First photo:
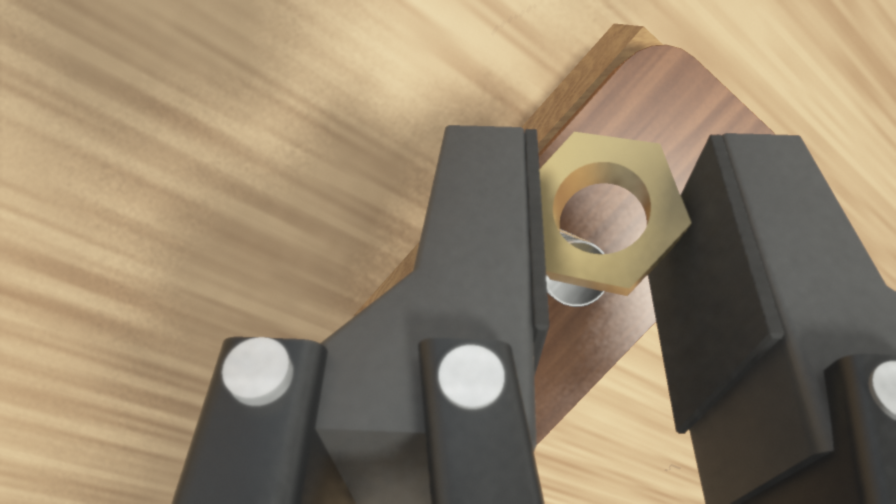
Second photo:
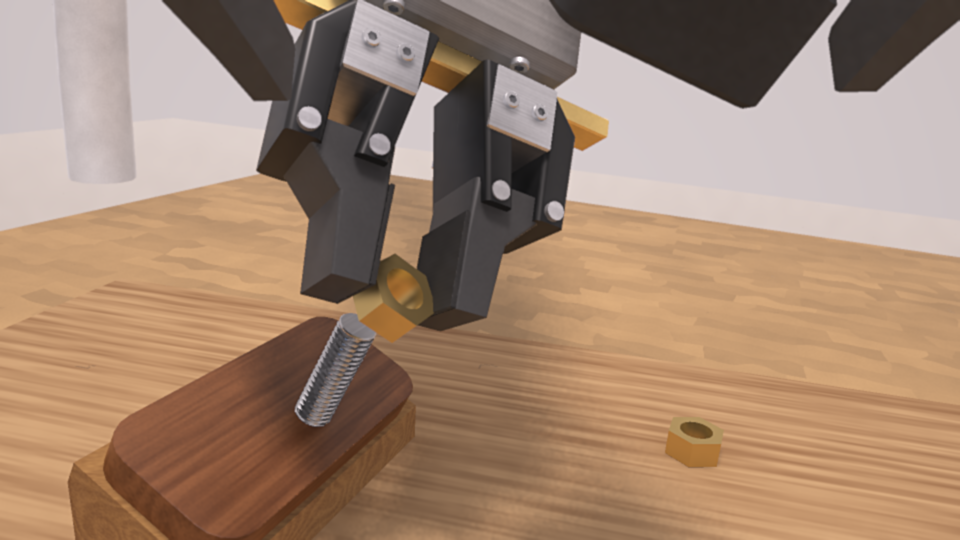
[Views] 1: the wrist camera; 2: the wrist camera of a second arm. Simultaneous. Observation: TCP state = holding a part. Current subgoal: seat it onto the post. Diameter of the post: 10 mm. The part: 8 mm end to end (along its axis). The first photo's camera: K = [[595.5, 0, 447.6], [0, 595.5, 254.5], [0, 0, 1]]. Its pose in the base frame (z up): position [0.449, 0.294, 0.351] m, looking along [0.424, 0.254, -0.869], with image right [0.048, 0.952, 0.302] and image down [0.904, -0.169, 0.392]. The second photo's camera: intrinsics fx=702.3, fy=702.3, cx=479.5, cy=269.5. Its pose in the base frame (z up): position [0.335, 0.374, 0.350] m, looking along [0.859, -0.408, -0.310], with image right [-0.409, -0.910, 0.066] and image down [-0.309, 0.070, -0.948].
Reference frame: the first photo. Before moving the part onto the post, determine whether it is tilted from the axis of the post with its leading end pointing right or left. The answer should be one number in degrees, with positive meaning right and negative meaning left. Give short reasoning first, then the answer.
Leading end at (602, 224)
10 mm back along its center line: (600, 204)
If it were straight, that would be at (624, 230)
The difference has a component of 22.5 px left
At about 9.55 px/mm, that's 22.5 / 9.55 = 2.4 mm
Its tail end leans asin(2.4 / 10) = 14° that way, so its leading end points right
Final answer: 14
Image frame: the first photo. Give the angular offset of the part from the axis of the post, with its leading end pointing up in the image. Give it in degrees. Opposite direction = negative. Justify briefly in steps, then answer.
Leading end at (602, 224)
10 mm back along its center line: (600, 204)
If it were straight, that would be at (624, 230)
The difference has a component of 25.7 px up in the image
At about 9.49 px/mm, that's 25.7 / 9.49 = 2.7 mm
Its tail end leans asin(2.7 / 10) = 16° that way, so its leading end points down in the image
Final answer: -16
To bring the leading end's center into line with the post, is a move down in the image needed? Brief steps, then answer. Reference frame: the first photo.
Leading end at (602, 224), post at (577, 273)
Gap along the axis ≈ 12.3 mm
Pushed straight on, it lands at (582, 218)
Its miss has a component of 54.8 px up in the image
Scale that way ≈ 6.96 px/mm
Offset = 54.8 / 6.96 = 7.9 mm
Final answer: yes
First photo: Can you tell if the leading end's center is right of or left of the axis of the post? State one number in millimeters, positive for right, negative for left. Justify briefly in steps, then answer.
Leading end at (602, 224), post at (577, 273)
Gap along the axis ≈ 12.3 mm
Pushed straight on, it lands at (582, 218)
Its miss has a component of 3.4 px right
Scale that way ≈ 7.03 px/mm
Offset = 3.4 / 7.03 = 0.5 mm
Final answer: 0.5
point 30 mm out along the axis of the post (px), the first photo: (638, 319)
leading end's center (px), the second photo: (381, 307)
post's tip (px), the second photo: (358, 325)
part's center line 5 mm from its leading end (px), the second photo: (395, 296)
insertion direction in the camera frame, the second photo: [-0.46, 0.78, 0.43]
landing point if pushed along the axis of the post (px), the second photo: (360, 346)
